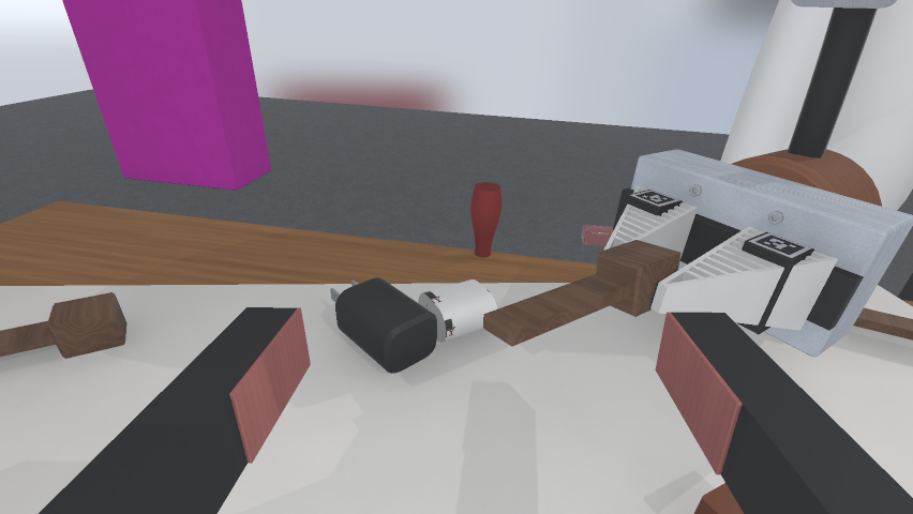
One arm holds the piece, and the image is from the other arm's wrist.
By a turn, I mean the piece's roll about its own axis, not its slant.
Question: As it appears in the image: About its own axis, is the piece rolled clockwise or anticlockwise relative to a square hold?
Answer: anticlockwise
